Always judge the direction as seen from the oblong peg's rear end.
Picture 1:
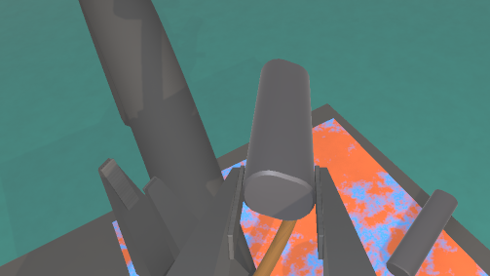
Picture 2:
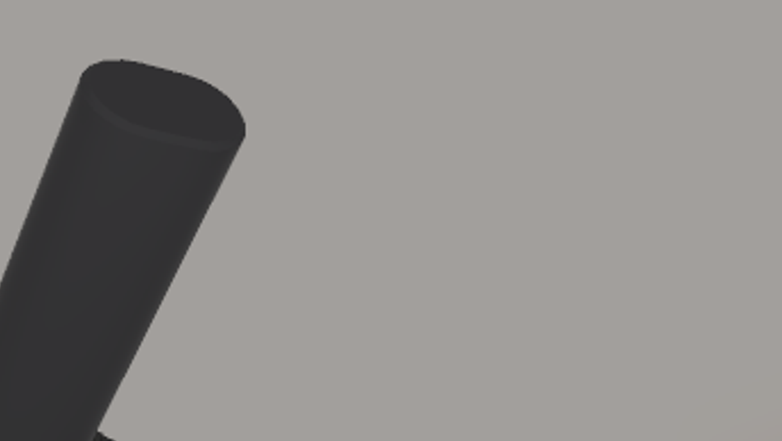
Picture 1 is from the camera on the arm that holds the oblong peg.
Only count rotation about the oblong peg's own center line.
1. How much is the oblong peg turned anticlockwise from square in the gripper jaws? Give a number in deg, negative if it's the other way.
-21
